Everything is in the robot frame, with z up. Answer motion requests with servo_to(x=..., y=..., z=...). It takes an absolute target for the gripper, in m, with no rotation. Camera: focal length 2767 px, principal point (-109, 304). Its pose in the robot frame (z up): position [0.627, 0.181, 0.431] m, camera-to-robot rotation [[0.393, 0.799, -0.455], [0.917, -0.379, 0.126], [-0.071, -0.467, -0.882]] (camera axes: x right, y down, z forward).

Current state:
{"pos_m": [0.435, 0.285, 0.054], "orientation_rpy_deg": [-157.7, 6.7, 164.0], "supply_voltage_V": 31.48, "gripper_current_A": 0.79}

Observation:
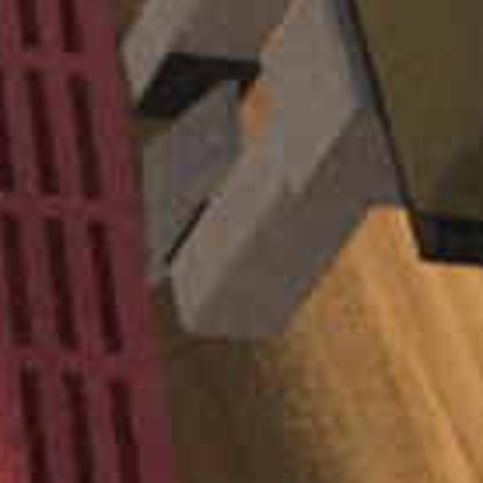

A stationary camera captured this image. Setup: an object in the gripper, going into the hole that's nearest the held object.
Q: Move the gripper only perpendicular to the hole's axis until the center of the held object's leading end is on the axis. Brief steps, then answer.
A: Now at [0.435, 0.285, 0.054]
Move by [0.001, 0.000, 0.000]
x: 0.435 + 0.001 = 0.436
y: 0.285 + 0.000 = 0.285
z: 0.054 + 0.000 = 0.054
Answer: servo_to(x=0.436, y=0.285, z=0.054)
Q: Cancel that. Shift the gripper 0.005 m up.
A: servo_to(x=0.435, y=0.285, z=0.059)
